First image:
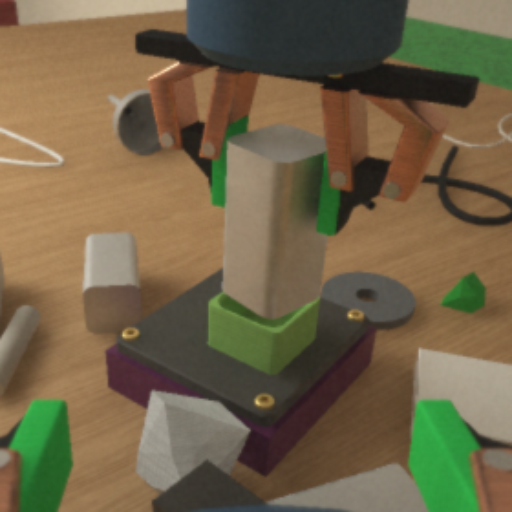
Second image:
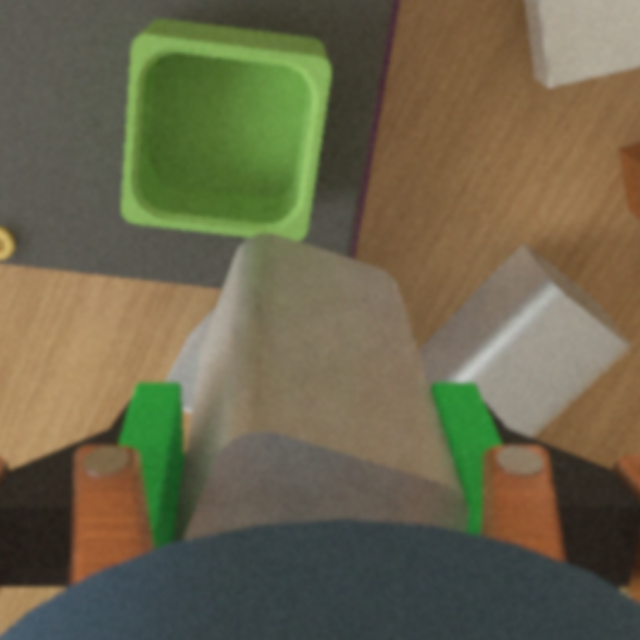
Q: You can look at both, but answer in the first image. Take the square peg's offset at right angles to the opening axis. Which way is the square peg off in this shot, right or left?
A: It's off to the right.
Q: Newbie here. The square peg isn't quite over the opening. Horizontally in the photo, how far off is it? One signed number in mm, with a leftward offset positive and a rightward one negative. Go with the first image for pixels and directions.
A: -2 mm
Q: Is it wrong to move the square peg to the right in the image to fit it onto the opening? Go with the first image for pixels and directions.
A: Yes
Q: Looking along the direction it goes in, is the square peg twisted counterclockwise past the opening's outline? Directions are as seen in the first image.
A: No.
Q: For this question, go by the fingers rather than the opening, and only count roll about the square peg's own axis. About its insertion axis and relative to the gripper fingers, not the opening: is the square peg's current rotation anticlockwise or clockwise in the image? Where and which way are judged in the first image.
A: clockwise
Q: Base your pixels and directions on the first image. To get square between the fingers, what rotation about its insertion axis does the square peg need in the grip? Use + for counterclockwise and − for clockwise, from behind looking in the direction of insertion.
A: 19.6°
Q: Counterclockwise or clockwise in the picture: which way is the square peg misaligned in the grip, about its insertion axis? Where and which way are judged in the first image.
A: clockwise
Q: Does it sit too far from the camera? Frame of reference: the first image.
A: No.
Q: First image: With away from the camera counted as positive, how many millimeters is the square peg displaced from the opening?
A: -27 mm
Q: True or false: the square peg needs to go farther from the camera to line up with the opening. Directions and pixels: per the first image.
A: True
